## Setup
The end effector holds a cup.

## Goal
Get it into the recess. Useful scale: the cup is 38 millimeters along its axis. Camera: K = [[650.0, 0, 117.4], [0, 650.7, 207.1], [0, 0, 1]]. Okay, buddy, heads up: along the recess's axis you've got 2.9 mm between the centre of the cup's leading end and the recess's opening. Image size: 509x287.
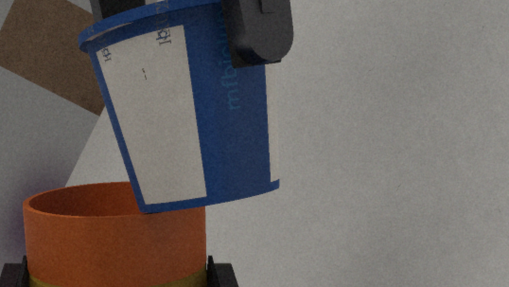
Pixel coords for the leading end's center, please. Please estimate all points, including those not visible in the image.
(208, 198)

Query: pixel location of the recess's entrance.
(113, 197)

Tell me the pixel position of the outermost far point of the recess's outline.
(118, 182)

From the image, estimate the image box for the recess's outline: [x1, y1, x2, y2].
[29, 182, 198, 216]

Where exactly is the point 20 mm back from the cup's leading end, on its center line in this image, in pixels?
(191, 104)

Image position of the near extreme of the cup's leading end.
(213, 204)

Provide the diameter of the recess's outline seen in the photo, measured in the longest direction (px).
169

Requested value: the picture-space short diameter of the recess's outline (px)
33

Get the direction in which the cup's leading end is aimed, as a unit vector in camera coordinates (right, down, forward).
[0.18, 0.98, 0.08]

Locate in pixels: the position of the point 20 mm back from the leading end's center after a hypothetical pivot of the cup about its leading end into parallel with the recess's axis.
(206, 102)

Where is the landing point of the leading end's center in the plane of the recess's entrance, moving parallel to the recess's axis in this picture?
(208, 211)

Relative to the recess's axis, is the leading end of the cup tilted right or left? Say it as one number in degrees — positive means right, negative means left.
8

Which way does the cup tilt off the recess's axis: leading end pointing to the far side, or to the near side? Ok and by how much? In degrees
7° to the near side

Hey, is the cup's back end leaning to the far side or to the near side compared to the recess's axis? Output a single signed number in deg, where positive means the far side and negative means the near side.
7

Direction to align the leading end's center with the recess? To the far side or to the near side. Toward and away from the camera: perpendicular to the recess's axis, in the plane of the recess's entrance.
far side

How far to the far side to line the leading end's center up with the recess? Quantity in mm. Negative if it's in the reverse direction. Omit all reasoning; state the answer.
20.2
